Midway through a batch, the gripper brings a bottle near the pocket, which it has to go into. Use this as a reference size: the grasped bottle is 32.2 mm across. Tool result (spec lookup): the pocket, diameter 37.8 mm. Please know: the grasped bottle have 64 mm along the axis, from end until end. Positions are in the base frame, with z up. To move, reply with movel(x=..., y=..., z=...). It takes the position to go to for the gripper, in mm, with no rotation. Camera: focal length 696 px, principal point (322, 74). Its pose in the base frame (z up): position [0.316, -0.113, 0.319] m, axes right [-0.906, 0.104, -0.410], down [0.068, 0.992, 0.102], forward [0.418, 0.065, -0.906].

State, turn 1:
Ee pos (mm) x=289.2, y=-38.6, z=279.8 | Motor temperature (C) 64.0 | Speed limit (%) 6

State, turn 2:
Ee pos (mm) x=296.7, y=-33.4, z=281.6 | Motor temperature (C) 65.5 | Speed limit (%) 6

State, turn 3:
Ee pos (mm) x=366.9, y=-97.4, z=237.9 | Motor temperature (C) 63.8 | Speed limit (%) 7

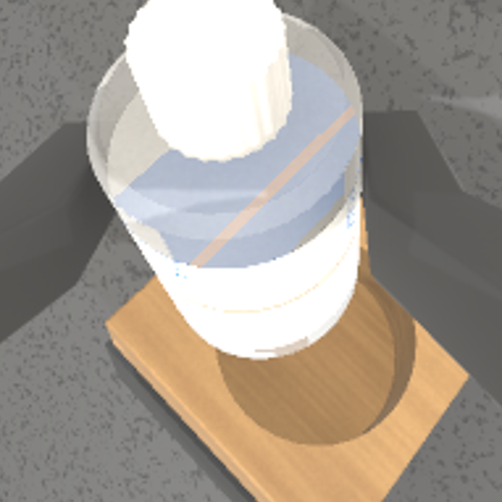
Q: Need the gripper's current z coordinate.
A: 237.9 mm
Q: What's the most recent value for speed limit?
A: 7%
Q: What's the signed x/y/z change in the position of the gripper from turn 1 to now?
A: x=77.7, y=-58.8, z=-41.9
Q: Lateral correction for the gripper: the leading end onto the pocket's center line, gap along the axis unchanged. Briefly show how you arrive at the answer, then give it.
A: Now at x=366.9, y=-97.4, z=237.9
Move by x=-10.5, y=8.4, z=-1.0
x: 366.9 - 10.5 = 356.4
y: -97.4 + 8.4 = -89.0
z: 237.9 - 1.0 = 236.9
Answer: movel(x=356.4, y=-89.0, z=236.9)
